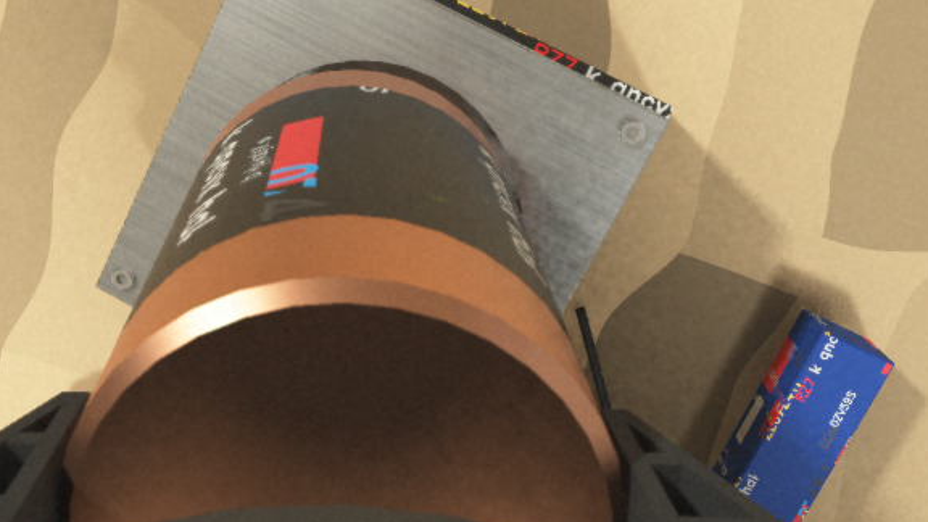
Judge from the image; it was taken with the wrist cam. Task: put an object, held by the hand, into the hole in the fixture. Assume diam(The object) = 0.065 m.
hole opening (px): (361, 219)
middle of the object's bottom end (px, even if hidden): (351, 223)
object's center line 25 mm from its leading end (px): (349, 273)
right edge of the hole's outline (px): (521, 224)
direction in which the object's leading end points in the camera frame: [0.01, -0.33, 0.94]
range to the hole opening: 21.9 cm
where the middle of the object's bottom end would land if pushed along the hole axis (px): (360, 216)
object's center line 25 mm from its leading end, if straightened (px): (324, 246)
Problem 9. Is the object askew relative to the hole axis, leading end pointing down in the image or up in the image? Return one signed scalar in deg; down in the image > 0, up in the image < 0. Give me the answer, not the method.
-12
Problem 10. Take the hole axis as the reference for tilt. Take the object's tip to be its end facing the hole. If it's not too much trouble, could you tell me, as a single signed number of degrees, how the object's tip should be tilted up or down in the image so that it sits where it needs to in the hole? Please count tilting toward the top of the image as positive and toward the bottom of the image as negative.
-12°
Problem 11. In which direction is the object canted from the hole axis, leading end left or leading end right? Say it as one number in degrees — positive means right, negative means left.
-10
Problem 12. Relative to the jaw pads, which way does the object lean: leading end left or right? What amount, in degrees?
0 degrees
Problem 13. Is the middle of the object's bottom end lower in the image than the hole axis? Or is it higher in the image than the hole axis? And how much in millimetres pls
1 mm higher
